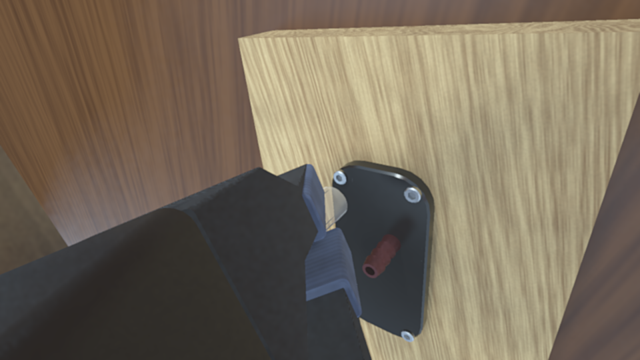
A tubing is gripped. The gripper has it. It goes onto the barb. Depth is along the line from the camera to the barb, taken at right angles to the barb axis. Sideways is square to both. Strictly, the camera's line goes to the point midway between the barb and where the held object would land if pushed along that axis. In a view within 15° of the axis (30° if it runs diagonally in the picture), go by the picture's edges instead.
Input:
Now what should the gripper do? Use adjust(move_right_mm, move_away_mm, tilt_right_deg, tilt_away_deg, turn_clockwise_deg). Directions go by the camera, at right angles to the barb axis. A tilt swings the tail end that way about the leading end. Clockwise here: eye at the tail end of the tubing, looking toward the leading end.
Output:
adjust(23.8, 13.2, 0, 0, 0)
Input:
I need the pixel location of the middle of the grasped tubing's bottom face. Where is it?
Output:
(333, 200)
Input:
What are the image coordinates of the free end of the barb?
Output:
(369, 271)
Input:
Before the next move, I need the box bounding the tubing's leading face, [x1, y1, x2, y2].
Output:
[320, 186, 347, 214]
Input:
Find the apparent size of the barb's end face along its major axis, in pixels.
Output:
18 px
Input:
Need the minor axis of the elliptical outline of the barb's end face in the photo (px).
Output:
11 px
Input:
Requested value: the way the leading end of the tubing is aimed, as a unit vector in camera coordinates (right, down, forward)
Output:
[0.57, -0.44, 0.69]
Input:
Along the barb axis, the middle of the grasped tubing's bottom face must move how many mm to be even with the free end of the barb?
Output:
0 mm
